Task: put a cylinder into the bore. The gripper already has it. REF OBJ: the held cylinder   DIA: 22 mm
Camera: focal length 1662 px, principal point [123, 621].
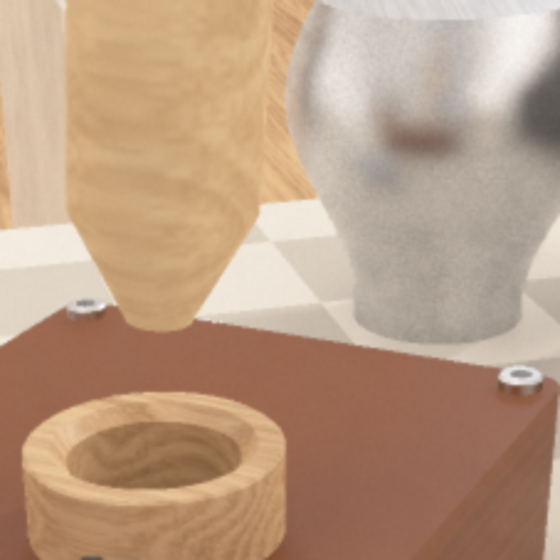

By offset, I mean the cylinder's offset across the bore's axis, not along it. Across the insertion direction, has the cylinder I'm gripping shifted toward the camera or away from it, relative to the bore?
It has shifted toward the camera.
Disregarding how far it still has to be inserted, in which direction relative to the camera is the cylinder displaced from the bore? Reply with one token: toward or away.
toward
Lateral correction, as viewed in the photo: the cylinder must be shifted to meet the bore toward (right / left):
Left
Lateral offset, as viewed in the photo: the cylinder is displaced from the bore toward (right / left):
Right
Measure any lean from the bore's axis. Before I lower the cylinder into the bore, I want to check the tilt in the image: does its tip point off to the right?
No
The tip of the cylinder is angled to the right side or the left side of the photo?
It is angled to the left side.
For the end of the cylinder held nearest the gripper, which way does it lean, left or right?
right
